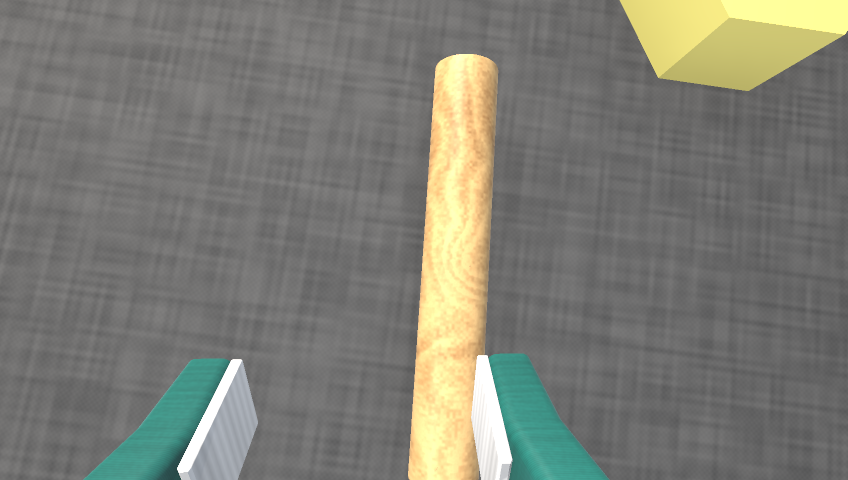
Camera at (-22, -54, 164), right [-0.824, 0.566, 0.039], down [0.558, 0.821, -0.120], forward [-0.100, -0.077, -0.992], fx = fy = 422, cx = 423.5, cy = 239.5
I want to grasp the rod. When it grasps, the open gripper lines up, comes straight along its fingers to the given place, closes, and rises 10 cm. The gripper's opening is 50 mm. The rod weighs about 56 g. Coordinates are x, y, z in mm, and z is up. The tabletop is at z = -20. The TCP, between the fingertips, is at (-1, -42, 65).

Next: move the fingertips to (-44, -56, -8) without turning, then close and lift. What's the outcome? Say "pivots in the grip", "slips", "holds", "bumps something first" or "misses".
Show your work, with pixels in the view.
Open fingertips: (388, 257) and (510, 256)
Their height above the table: 12 mm
Way in: clear.
The fingers overlap it by 25 mm from their tips.
Width at the pads: 27 mm
Once gripped, the pads press on it about 5° from head-on.
Weight: about 56 g
Center of mass: (455, 262)
The pads can hold that.
Answer: holds
